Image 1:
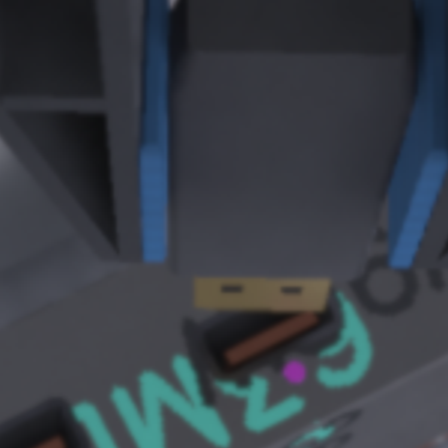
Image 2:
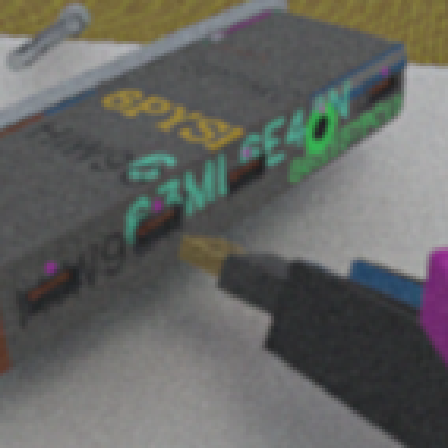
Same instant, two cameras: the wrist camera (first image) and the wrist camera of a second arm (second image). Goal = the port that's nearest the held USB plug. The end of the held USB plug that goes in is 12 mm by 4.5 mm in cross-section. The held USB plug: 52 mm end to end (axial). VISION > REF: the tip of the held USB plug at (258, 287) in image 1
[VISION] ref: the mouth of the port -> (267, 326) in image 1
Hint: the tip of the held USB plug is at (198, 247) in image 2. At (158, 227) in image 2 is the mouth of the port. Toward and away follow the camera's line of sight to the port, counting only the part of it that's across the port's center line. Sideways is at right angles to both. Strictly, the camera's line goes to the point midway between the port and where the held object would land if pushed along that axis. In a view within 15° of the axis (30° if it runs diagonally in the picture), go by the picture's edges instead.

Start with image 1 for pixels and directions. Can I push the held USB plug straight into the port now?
Not yet. Roll the held USB plug 29° anticlockwise, as seen from its tail end. Shift the held USB plug 1.4 mm to the right. Then slide it straight in.
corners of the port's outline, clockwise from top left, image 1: (198, 332), (311, 275), (337, 319), (223, 377)
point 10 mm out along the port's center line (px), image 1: (273, 291)
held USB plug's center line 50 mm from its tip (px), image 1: (297, 20)
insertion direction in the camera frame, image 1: [0.02, 0.23, 0.97]
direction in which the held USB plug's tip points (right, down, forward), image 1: [0.02, 0.23, 0.97]
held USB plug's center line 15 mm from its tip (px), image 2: (256, 275)
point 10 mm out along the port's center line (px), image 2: (194, 245)
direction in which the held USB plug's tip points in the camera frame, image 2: [-0.72, -0.29, 0.64]
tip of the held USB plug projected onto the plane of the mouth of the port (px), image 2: (162, 229)
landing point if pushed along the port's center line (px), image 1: (253, 322)
